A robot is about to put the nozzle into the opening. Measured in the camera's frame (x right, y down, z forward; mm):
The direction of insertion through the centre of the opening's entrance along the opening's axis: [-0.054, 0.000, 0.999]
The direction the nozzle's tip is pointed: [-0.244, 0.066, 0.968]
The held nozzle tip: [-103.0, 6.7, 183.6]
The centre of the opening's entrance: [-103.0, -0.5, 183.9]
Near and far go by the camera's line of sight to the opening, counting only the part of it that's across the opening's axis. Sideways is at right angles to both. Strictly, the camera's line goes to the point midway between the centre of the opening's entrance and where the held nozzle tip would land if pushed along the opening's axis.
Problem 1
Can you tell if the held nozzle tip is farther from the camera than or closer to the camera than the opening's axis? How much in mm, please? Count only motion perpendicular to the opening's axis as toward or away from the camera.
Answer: Farther, 0.3 mm
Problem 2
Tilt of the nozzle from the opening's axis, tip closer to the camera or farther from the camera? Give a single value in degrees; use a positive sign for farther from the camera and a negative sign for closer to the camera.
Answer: +11.1
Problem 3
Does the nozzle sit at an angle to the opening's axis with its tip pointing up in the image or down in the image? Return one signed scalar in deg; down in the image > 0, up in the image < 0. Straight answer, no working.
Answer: +3.4
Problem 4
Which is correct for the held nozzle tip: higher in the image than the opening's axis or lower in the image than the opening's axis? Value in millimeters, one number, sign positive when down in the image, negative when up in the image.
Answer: +7.2
